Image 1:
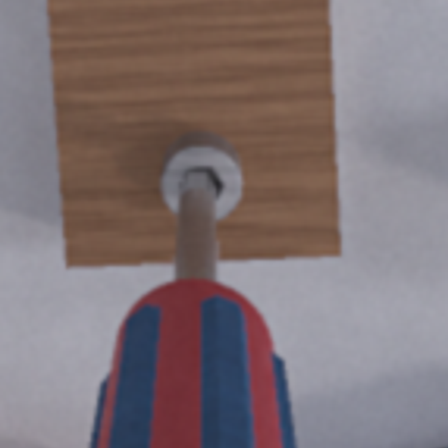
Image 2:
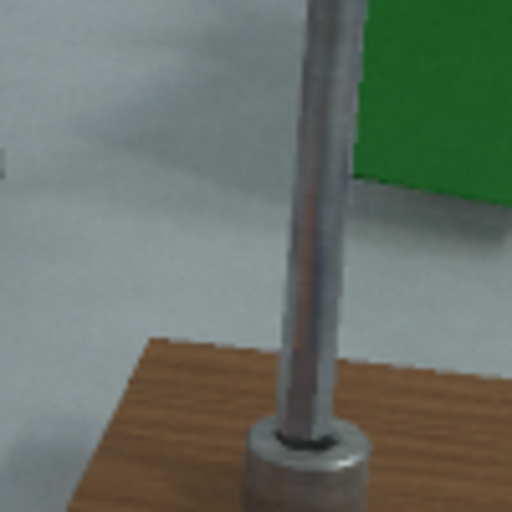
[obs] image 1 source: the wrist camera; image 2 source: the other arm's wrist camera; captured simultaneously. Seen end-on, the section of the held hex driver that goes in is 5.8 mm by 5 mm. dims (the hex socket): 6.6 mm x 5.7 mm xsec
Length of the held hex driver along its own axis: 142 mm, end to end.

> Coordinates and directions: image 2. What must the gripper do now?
Tilt the held hex driver's back end 4.9° nearer to the camera, pivoting on its tip. Twist it 2.1° anticlockwise, as seen from its back end. Shift the held hex driver 0.7 mm to the right. Then push it straight in.
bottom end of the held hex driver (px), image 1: (197, 187)
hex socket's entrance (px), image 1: (201, 186)
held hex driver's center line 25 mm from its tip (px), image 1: (196, 237)
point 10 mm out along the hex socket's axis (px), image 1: (202, 210)
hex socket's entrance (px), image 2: (308, 437)
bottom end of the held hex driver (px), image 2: (301, 433)
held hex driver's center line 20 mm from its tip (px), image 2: (316, 246)
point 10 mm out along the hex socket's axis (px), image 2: (315, 347)
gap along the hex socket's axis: 0.3 mm
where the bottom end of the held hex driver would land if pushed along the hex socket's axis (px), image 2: (301, 436)
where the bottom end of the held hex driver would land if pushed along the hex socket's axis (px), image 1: (197, 186)
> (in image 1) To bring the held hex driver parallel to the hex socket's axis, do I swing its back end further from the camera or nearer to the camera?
further
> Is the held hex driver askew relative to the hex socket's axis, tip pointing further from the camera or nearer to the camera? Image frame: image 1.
further
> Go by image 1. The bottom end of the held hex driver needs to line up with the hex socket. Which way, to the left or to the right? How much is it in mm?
0.7 mm right
